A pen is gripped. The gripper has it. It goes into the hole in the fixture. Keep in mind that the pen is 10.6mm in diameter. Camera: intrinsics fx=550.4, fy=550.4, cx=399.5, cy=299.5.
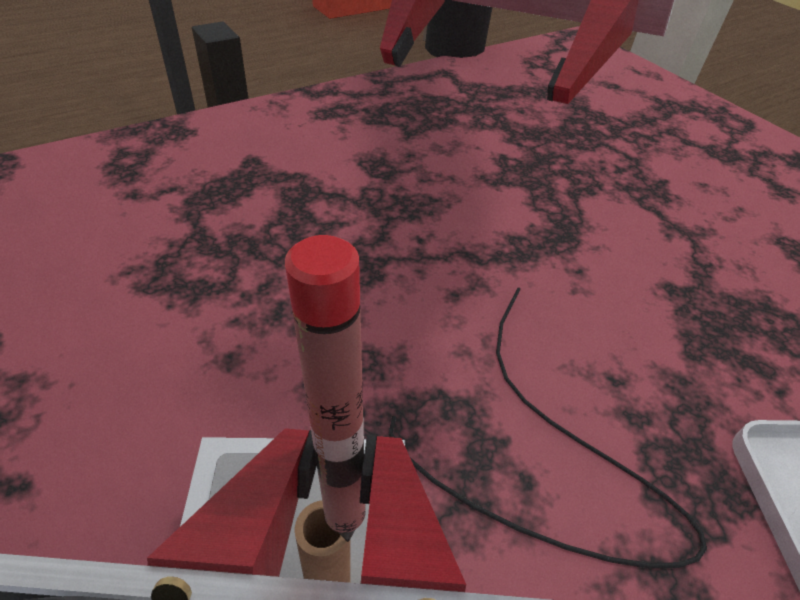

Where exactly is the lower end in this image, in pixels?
[347, 540]

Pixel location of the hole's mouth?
[322, 527]

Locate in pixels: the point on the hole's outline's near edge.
[323, 547]

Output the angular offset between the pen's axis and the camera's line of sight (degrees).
21°

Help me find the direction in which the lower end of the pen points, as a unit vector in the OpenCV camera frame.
[-0.03, 0.69, 0.72]

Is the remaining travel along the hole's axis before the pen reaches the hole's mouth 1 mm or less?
yes

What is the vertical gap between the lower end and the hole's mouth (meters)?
0.000 m

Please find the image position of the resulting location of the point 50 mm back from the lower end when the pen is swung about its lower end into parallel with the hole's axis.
[346, 456]

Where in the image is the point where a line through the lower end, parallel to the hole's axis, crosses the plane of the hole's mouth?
[347, 540]

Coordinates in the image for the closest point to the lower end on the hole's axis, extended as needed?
[322, 527]

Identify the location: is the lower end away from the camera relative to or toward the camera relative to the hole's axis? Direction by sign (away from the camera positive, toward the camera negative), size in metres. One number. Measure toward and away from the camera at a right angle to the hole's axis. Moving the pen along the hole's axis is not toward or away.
-0.004

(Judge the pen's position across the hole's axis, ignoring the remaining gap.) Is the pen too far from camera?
No

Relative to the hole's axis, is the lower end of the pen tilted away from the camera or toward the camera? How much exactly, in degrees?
toward, 1°

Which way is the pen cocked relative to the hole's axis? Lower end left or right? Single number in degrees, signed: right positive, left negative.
2

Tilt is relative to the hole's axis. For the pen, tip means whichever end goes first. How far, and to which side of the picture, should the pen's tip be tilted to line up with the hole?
2° to the left

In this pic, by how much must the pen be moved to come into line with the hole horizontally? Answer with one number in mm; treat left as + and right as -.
+7 mm

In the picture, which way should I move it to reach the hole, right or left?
left
